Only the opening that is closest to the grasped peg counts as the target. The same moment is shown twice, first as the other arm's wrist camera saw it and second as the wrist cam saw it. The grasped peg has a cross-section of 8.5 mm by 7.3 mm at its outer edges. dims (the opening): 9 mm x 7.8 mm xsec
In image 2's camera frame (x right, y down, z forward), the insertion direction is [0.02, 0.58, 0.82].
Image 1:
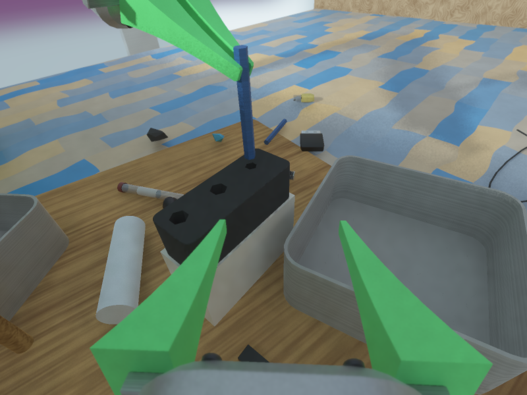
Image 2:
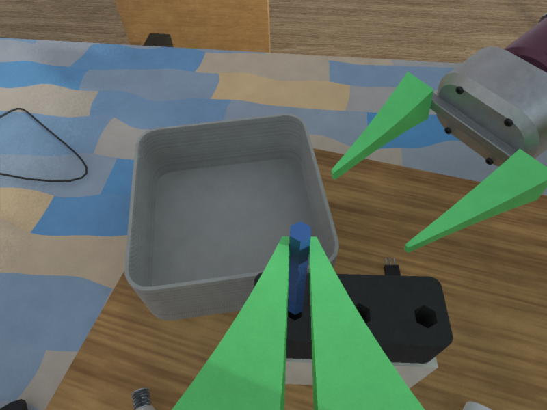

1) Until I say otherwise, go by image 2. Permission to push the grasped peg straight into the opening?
Yes. It's lined up and straight, so slide it straight in.
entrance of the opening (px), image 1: (250, 165)
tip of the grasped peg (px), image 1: (250, 156)
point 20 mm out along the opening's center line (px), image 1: (248, 142)
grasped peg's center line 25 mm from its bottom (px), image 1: (247, 125)
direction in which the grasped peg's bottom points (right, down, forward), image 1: [0.04, 0.74, 0.67]
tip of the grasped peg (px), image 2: (295, 306)
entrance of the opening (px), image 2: (294, 312)
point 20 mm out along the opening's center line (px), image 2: (295, 297)
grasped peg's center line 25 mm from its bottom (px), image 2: (296, 286)
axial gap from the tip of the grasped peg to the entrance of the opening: 8.1 mm
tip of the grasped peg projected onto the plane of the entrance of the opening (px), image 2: (294, 312)
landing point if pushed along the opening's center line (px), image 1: (250, 165)
